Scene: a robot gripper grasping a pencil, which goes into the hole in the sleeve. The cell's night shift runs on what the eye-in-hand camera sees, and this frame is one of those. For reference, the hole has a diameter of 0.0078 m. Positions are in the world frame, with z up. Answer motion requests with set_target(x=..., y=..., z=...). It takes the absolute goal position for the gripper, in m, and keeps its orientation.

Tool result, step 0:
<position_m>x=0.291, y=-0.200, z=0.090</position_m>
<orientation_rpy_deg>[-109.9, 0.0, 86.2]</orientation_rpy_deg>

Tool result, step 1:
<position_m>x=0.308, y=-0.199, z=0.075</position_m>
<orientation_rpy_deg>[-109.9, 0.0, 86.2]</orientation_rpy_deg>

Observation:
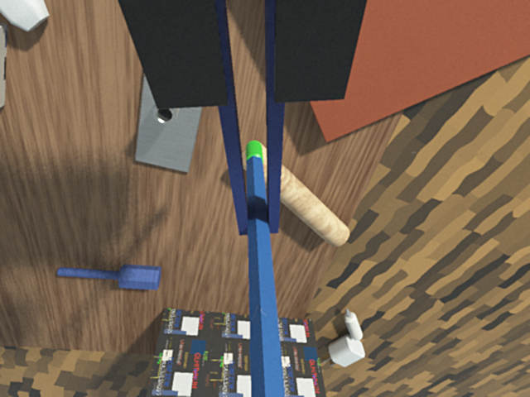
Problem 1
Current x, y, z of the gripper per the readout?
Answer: x=0.308, y=-0.199, z=0.075
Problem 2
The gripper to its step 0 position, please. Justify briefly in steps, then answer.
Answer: Now at x=0.308, y=-0.199, z=0.075
Move by x=-0.017, y=-0.001, z=0.015
x: 0.308 - 0.017 = 0.291
y: -0.199 - 0.001 = -0.200
z: 0.075 + 0.015 = 0.090
Final answer: set_target(x=0.291, y=-0.200, z=0.090)
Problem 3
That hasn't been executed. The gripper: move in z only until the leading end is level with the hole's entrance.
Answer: set_target(x=0.308, y=-0.199, z=0.041)
